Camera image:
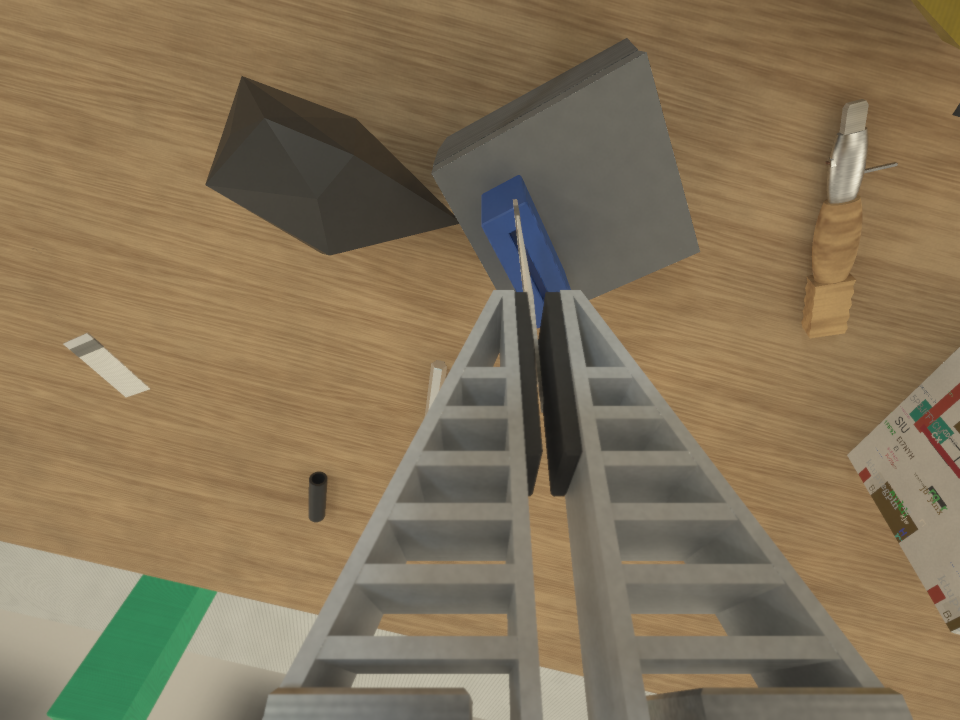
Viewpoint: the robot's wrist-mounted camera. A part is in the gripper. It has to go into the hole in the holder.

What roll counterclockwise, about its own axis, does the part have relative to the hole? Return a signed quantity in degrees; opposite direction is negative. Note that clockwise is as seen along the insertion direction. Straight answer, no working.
-19

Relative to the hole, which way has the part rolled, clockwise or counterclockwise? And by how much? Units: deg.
19° clockwise

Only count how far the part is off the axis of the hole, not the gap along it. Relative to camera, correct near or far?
Far

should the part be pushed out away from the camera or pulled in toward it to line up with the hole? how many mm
pushed out away from the camera, 11 mm

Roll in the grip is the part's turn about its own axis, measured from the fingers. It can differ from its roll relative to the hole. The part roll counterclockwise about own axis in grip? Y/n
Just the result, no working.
yes

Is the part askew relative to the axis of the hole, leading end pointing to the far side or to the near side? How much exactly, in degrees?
0°

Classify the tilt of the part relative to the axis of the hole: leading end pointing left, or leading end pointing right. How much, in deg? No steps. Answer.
0°

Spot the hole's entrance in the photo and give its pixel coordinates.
(532, 271)

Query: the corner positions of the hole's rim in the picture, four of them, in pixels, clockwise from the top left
(509, 233), (516, 230), (553, 304), (546, 307)

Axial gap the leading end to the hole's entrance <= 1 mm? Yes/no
no

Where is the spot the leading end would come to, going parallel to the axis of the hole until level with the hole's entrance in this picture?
(517, 230)
